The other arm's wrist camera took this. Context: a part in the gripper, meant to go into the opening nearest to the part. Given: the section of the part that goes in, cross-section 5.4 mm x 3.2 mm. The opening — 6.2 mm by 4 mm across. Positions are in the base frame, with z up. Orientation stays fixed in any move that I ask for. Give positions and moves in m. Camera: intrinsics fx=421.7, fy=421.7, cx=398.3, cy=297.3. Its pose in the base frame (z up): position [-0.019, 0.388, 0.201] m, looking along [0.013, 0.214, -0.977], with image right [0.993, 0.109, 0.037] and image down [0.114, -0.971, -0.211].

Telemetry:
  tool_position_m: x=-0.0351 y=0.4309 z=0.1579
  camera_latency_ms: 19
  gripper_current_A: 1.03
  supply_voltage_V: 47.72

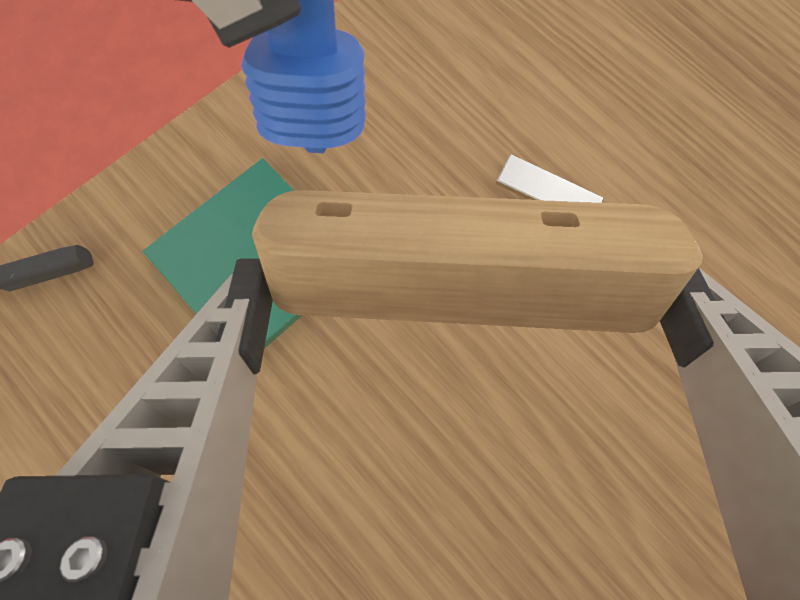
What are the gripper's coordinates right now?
x=-0.0351 y=0.4309 z=0.1579
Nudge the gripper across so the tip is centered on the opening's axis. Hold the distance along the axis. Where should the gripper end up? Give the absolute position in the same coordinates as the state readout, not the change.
x=-0.0328 y=0.4286 z=0.1594
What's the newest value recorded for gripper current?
1.03 A
